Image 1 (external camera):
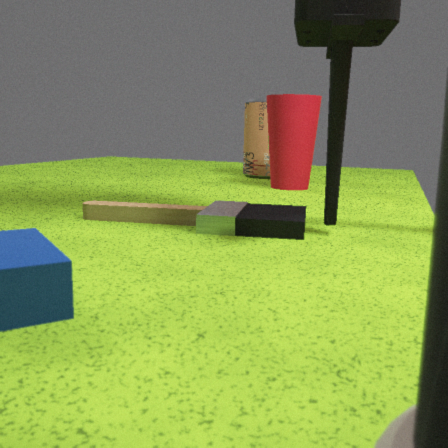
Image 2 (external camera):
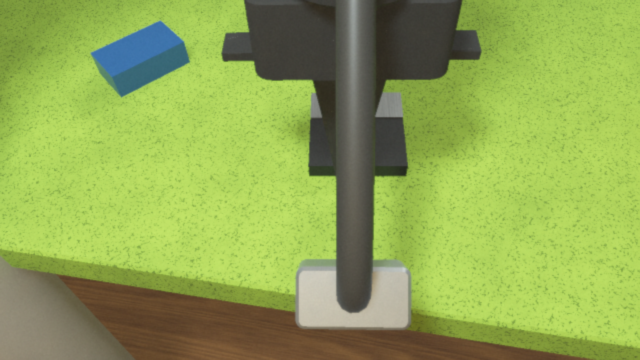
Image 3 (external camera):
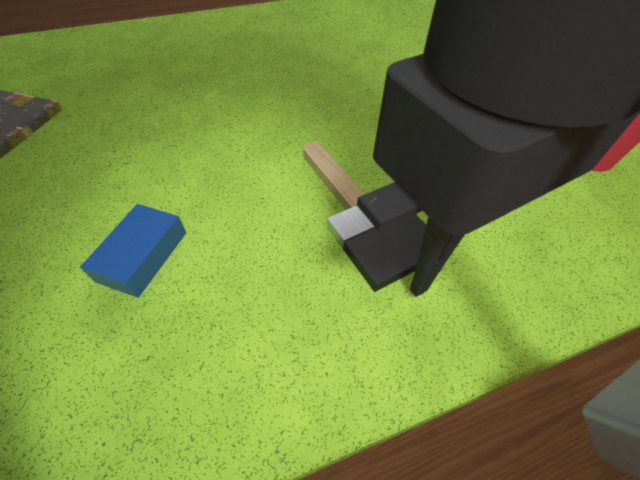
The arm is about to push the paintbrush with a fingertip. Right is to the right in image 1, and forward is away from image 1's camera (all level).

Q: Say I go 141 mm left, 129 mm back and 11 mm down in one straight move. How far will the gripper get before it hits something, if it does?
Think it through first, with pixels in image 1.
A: Path of the gripper's tip: (329, 224) to (64, 300)
Height above the table: 7 mm to -5 mm
After 21 mm, a finger hits the paintbrush at (305, 219).
Answer: About 21 mm
